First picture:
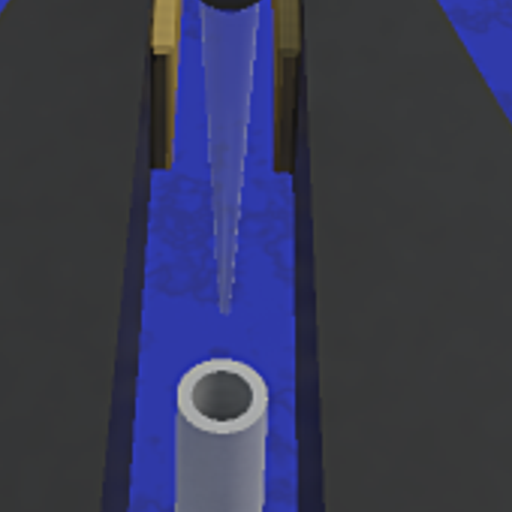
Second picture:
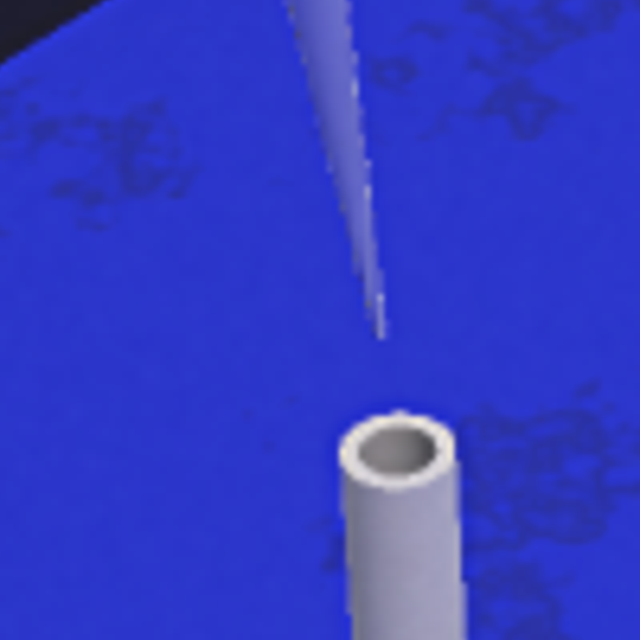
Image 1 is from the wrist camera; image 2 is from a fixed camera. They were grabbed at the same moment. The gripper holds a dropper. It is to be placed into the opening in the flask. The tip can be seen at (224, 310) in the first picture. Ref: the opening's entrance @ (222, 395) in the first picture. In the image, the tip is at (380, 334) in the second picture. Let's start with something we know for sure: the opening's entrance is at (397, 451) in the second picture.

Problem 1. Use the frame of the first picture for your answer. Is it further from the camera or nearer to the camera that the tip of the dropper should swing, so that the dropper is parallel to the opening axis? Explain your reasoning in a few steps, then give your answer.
If it were straight, the dropper would be seen about 44° from end-on
It's seen about 38° from end-on
Its upper end leans 44 - 38 = 6° nearer to the camera, so its tip points further from the camera
Final answer: nearer
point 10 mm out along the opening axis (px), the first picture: (224, 319)
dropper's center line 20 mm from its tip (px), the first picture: (227, 160)
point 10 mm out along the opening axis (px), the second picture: (391, 351)
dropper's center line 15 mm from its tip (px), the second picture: (352, 187)
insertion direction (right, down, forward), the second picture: [-0.04, 0.76, 0.65]
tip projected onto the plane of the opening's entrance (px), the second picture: (387, 454)
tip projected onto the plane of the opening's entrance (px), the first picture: (221, 403)
